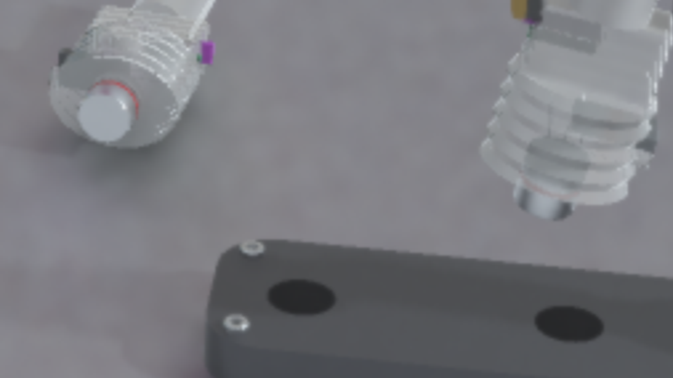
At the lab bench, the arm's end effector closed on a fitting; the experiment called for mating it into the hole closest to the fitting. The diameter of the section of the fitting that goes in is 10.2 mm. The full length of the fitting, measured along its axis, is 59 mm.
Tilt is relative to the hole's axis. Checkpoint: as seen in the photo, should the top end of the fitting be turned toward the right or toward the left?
left

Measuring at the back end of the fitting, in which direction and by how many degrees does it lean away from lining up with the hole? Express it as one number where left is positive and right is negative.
-11°

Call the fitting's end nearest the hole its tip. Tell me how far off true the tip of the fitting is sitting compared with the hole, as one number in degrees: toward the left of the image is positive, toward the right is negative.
11°

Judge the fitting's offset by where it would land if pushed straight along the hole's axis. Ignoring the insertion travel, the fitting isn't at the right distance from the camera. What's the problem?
It's too close to the camera.

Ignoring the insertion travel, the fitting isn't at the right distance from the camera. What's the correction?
Move it farther from the camera.

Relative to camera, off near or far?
Near

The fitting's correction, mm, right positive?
6.5 mm
